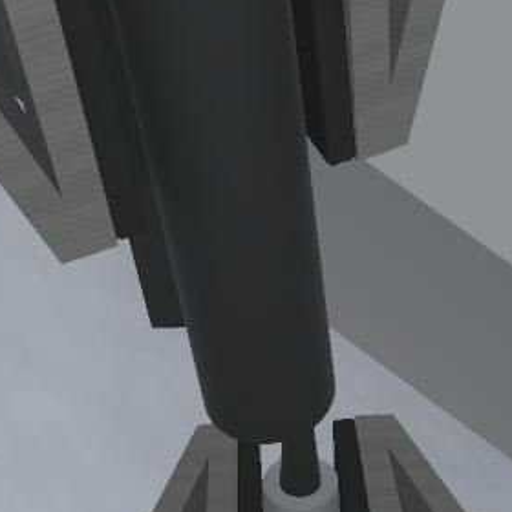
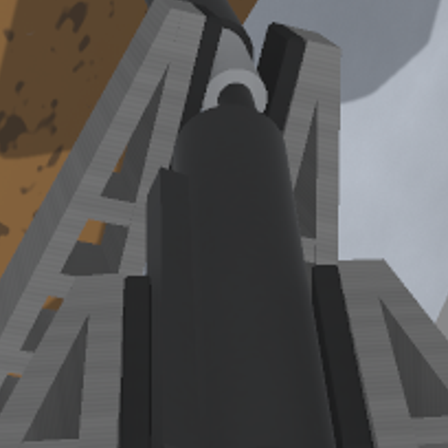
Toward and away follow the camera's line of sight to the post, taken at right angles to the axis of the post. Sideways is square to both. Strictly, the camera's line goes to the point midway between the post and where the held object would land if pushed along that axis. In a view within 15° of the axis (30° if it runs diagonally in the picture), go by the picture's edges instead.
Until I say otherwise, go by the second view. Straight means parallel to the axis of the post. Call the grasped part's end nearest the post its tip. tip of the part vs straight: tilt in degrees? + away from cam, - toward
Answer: -4°
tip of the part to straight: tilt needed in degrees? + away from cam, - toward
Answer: +4°
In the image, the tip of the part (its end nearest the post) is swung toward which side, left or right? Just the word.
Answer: right
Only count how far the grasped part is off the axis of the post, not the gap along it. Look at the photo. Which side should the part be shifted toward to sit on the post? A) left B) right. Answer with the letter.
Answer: B
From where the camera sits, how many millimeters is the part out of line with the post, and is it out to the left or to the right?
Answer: 3 mm, to the left
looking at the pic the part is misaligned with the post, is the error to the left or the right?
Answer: to the left
